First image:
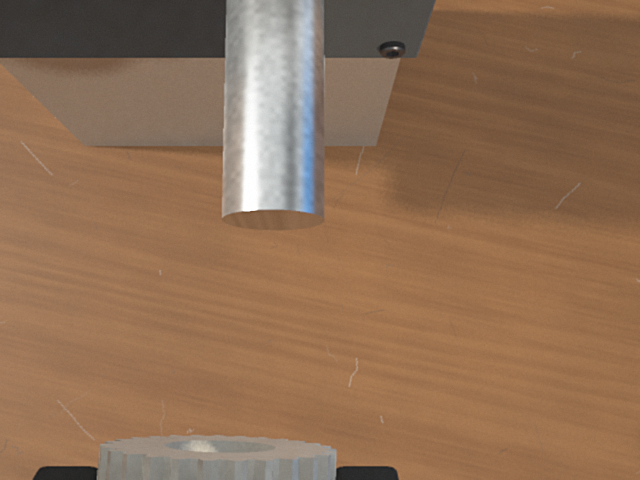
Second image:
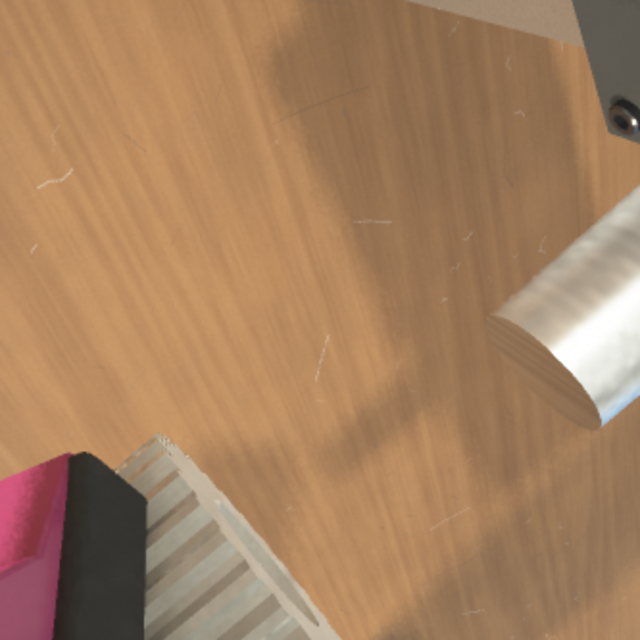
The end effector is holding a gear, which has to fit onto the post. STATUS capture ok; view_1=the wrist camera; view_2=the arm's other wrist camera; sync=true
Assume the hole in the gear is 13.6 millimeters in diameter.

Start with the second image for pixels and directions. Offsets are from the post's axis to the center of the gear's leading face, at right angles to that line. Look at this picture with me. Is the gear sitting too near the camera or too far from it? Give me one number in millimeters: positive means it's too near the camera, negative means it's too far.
+5.5 mm

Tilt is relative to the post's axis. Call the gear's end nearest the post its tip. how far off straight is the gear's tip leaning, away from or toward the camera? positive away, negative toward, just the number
+2°

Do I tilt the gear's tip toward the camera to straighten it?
Yes.

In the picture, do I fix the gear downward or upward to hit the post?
Fix it downward in the picture.

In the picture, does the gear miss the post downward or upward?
It misses upward in the picture.

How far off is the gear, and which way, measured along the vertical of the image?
2.9 mm toward the top
